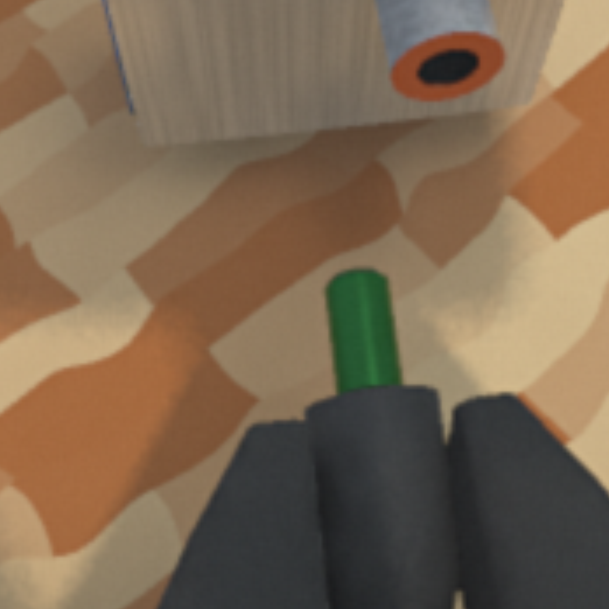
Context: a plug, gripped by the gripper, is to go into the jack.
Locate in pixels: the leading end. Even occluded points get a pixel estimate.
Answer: [355, 276]
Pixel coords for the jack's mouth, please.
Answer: [448, 67]
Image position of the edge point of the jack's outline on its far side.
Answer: [450, 85]
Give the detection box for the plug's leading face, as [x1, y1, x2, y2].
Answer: [332, 267, 378, 284]
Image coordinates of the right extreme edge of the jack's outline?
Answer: [480, 60]
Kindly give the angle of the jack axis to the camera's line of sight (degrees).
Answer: 57
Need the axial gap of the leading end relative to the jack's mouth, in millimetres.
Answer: 20.2
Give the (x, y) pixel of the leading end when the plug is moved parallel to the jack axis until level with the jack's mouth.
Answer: [325, 76]
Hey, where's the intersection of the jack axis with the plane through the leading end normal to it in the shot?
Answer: [492, 262]
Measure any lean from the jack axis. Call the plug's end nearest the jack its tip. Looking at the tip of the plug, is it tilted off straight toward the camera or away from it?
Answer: Toward
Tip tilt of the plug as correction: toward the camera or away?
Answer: As correction, the tip should be tilted 2° away from the camera.
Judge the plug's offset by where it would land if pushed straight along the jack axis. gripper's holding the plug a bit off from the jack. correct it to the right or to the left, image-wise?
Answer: to the right
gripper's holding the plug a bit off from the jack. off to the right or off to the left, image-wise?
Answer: to the left
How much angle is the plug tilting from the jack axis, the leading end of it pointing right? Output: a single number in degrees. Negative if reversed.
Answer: 0
